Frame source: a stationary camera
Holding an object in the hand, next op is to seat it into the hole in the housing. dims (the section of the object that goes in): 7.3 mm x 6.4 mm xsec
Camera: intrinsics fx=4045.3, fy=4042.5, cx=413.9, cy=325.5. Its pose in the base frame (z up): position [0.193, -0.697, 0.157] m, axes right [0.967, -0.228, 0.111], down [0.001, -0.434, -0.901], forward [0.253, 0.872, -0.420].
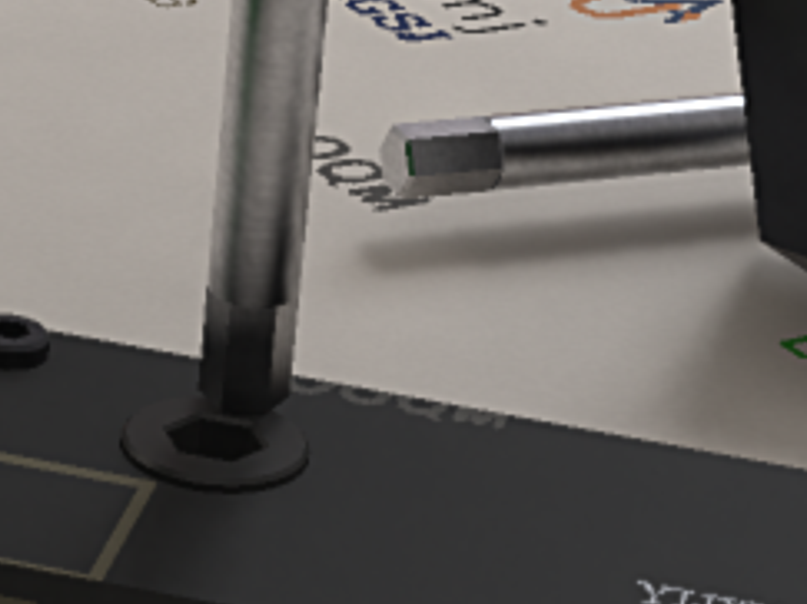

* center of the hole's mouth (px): (216, 436)
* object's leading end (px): (243, 398)
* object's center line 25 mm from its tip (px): (269, 113)
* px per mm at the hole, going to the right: 12.8
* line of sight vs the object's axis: 61.3°
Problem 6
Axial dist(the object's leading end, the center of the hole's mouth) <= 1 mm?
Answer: yes
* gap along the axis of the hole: 0.3 mm
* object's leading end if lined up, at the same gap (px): (216, 433)
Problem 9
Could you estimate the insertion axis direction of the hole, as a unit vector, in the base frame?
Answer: [0.00, 0.00, -1.00]
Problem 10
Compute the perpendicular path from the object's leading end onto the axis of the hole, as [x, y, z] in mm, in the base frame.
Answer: [-3.3, -6.1, 0.0]
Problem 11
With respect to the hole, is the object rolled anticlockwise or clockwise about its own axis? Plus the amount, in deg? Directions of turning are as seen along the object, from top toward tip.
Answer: anticlockwise, 13.5°
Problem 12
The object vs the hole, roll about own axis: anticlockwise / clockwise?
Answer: anticlockwise
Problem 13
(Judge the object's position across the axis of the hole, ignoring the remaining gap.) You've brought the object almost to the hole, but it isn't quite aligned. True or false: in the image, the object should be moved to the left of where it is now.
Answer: True
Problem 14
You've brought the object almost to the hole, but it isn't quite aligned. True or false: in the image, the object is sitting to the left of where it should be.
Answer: False
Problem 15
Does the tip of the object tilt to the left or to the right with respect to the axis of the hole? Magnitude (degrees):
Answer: right, 0.6°
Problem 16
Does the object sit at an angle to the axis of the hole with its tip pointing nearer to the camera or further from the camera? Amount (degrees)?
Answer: further, 2.6°
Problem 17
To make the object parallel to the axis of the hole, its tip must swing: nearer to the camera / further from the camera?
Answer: nearer
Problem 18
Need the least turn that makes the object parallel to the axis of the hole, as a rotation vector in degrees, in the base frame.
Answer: [-2, 1, 0]
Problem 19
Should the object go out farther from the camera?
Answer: No
